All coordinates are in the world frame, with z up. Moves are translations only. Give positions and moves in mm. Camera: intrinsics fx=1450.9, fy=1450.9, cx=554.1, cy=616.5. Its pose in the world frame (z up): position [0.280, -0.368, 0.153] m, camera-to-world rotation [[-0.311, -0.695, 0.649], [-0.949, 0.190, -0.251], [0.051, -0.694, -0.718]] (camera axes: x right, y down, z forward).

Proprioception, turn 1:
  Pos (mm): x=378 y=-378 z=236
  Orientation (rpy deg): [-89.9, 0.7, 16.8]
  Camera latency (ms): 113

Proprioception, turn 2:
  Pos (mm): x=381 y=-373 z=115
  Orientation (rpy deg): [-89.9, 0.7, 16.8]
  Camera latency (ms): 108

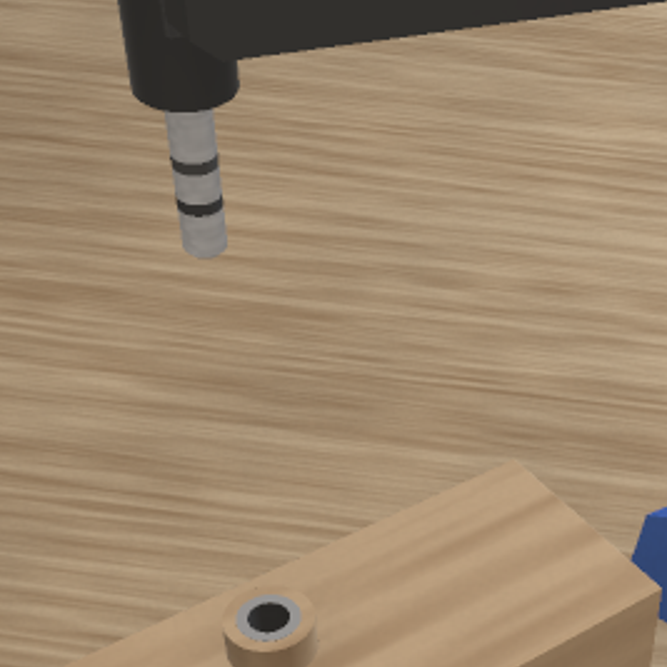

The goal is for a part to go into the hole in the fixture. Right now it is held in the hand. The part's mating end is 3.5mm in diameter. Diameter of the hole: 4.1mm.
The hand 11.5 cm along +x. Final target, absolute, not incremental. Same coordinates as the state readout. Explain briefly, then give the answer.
Now at x=381 y=-373 z=115
Move by x=115 y=0 z=0
x: 381 + 115 = 496
y: -373 + 0 = -373
z: 115 + 0 = 115
So: x=496 y=-373 z=115
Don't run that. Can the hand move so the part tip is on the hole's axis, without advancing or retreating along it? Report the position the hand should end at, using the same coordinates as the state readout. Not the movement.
x=378 y=-374 z=115
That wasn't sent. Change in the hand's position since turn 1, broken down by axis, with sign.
x=3 y=5 z=-121
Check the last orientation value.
[-89.9, 0.7, 16.8]
